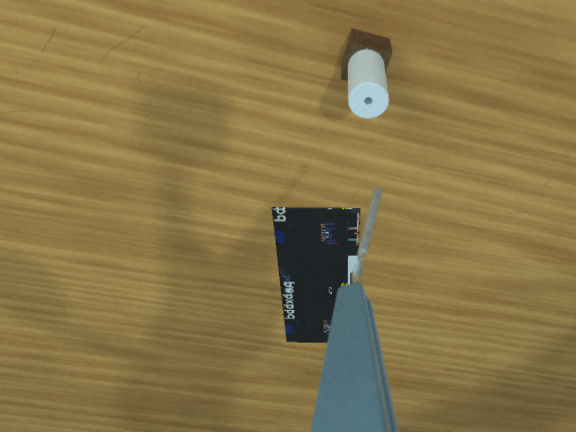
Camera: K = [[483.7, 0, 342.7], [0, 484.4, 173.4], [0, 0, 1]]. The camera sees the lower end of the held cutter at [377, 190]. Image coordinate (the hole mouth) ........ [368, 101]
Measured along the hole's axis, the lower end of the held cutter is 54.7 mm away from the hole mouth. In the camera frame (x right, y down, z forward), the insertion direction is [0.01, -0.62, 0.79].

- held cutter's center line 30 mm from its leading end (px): [357, 271]
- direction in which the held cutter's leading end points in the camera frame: [0.24, -0.77, 0.60]
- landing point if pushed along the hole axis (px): [371, 105]
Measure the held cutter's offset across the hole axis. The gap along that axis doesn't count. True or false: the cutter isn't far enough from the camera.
False
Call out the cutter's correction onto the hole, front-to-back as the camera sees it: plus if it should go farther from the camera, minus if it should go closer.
-2.1 mm
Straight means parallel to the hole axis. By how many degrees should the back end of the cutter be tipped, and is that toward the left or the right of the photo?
15°, toward the right.
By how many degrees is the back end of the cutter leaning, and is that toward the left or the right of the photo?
15°, toward the left.
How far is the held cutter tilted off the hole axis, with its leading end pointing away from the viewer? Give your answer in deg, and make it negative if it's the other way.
-13
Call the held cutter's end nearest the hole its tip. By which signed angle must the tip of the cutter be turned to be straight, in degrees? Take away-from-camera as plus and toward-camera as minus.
+13°
